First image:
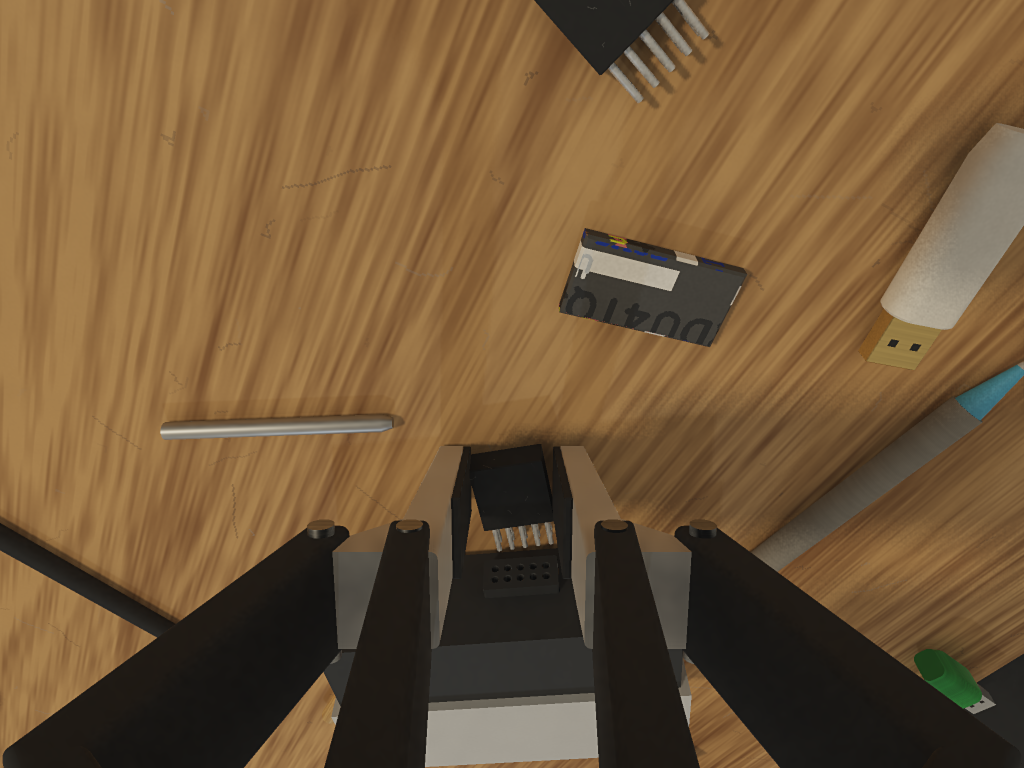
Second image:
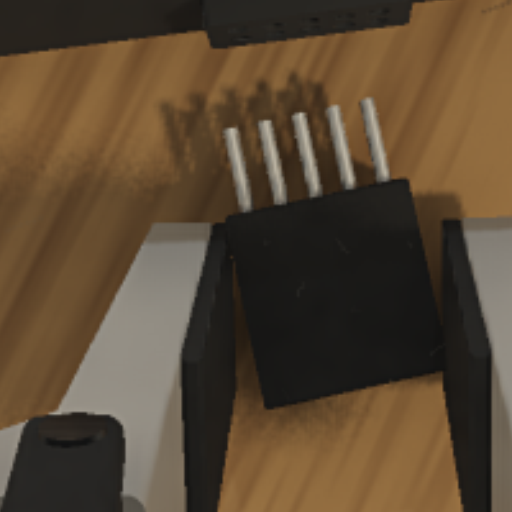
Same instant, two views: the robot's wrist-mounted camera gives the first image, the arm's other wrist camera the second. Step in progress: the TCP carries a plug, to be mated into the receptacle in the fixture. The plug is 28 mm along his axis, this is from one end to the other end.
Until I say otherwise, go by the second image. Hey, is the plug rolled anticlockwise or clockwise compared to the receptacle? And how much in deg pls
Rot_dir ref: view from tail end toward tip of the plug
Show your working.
Across its tip, its midline runs from (224, 130) to (372, 98)
Matched to the receptacle, that would run from (224, 130) to (372, 98)
So it's rolled about 0°
Answer: 0°
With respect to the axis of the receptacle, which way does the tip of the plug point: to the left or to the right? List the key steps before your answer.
Tip at (298, 114)
20 mm back along its center line: (340, 309)
If it were straight, that would be at (324, 312)
The difference has a component of 16.7 px to the right
At about 10.08 px/mm, that's 16.7 / 10.08 = 1.7 mm
Its tail end leans asin(1.7 / 20) = 5° that way, so its tip points to the left
Answer: Left
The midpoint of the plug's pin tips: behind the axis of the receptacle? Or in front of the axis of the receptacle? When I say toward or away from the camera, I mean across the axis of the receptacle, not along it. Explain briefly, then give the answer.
The second image: tip at (298, 114), receptacle at (309, 25)
The first image: tip at (525, 541), receptacle at (520, 572)
Let g be the gap along the axis, d the offset away from the second image's camera, and s the offset to the right in the second image
s ≈ -2.3 mm
In the second image it looks 8.8 mm out along the axis: 0.97 g + 0.24 d = 8.8
In the first image it looks 7.6 mm out along the axis: 0.63 g + 0.77 d + 0.09 s = 7.6
Solving: g = 8.2 mm, d = 3.4 mm
Answer: Behind
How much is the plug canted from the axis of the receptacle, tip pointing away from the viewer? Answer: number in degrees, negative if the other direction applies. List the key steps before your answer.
If it were straight, the plug would be seen about 79° from end-on
It's seen about 87° from end-on
Its tail end leans 87 - 79 = 8° away from the viewer, so its tip points toward the viewer
Answer: -8
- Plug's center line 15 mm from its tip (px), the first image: (514, 497)
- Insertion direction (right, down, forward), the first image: [0.11, 0.81, 0.58]
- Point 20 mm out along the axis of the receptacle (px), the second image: (335, 223)
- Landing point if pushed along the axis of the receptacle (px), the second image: (288, 36)
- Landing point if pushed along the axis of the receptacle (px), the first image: (528, 561)
